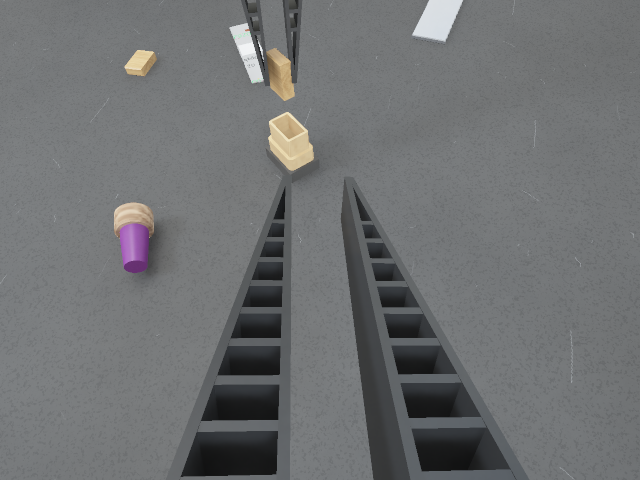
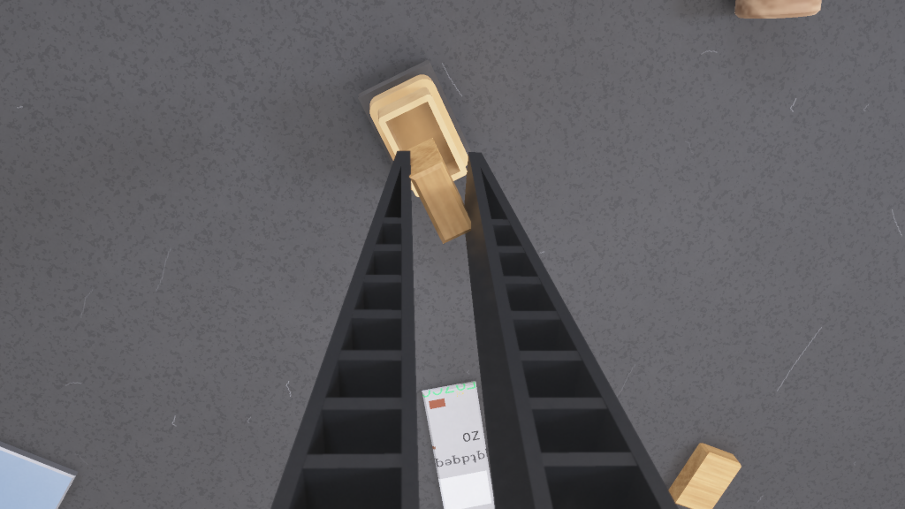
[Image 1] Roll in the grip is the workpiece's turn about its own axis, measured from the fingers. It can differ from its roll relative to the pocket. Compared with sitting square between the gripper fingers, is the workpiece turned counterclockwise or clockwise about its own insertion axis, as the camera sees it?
Counterclockwise
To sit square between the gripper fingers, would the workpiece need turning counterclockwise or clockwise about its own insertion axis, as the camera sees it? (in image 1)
Clockwise
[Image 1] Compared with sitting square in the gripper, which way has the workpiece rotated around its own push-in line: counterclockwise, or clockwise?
It has rotated counterclockwise, by 27 degrees.
